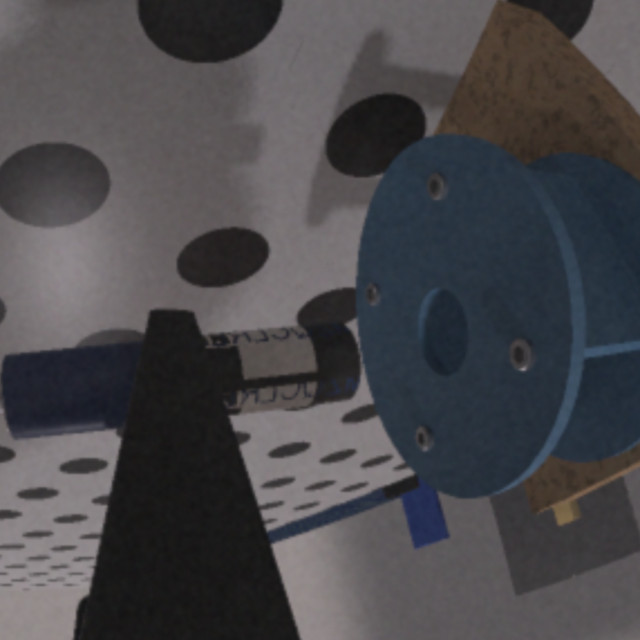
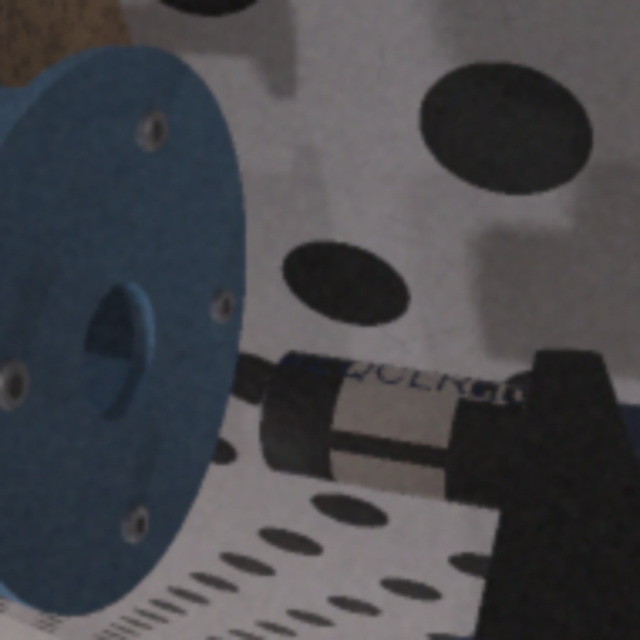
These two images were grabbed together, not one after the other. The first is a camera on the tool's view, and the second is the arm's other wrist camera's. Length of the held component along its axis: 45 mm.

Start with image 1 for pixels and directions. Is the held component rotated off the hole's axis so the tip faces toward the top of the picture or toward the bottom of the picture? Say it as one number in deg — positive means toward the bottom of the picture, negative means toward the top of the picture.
-0.1
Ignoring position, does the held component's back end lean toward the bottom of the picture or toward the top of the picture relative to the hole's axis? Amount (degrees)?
0.1 degrees down
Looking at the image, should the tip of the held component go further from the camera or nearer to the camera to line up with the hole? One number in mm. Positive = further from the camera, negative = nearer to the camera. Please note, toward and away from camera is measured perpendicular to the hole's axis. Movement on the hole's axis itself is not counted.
1.6
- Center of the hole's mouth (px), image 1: [441, 332]
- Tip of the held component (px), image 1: [345, 361]
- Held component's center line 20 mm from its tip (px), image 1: [200, 377]
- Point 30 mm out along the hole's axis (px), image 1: [254, 350]
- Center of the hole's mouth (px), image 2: [120, 351]
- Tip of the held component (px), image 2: [280, 410]
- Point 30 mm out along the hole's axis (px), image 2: [423, 400]
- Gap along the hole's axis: 17.8 mm
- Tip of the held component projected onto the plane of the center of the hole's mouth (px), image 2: [108, 380]
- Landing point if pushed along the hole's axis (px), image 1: [449, 349]
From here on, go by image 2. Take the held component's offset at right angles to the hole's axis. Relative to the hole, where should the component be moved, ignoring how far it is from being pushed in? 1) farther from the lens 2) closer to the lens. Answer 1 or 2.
1
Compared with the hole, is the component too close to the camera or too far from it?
Too close
